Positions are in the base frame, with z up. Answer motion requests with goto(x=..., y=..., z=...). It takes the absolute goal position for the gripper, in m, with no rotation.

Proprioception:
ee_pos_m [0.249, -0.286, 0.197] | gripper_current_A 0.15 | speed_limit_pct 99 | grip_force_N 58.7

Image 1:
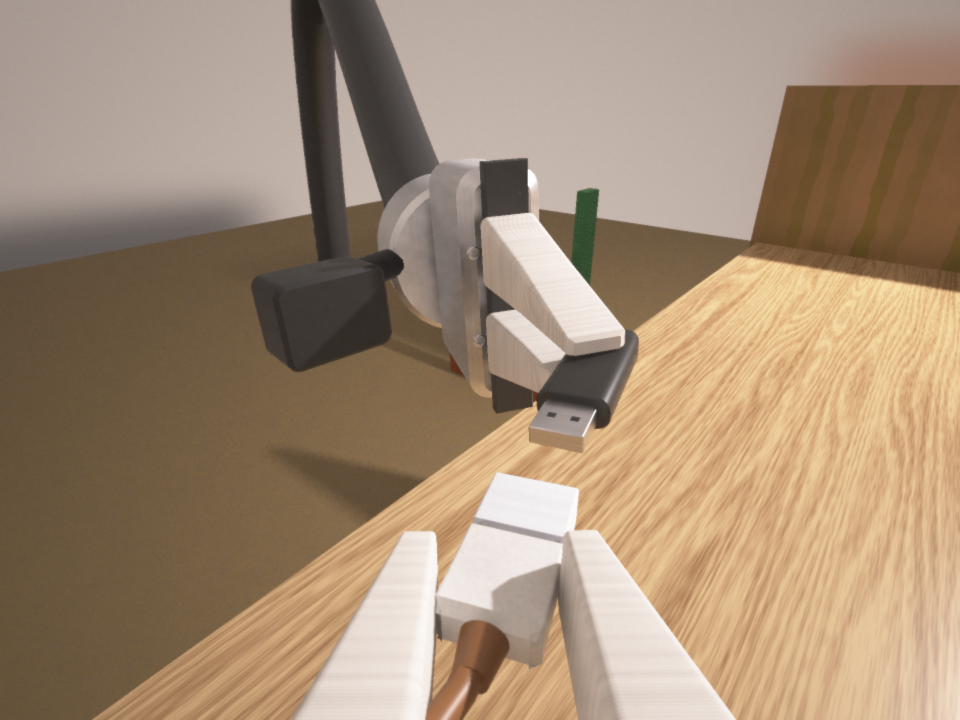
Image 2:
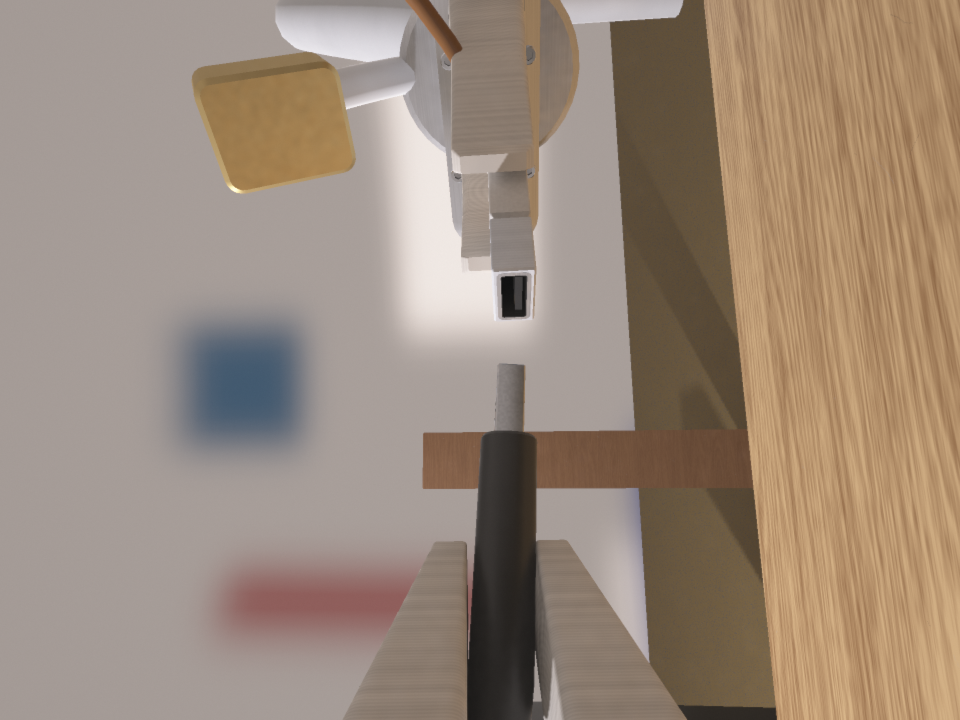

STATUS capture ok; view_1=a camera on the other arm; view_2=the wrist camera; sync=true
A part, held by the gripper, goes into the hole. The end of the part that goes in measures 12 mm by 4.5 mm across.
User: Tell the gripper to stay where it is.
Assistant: goto(x=0.249, y=-0.286, z=0.197)
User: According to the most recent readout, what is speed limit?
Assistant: 99%
